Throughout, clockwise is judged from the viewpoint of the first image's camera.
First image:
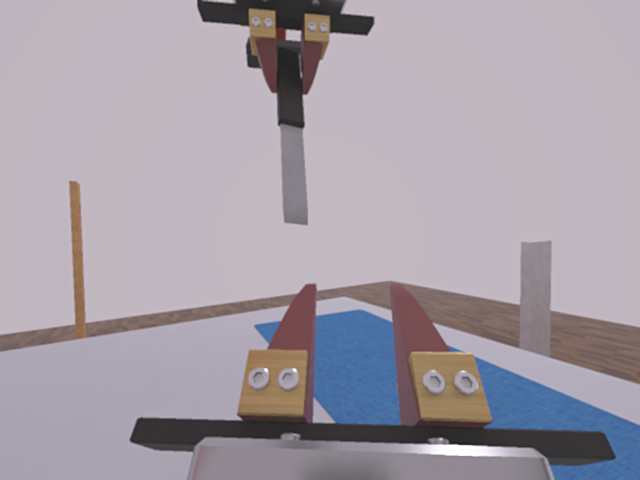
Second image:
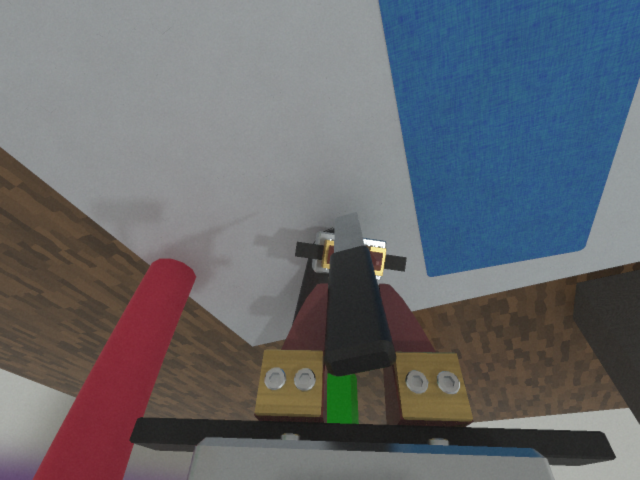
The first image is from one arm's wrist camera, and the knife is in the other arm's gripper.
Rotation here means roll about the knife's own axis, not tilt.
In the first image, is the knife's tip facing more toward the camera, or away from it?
toward
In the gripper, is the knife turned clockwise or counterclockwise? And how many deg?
16° clockwise
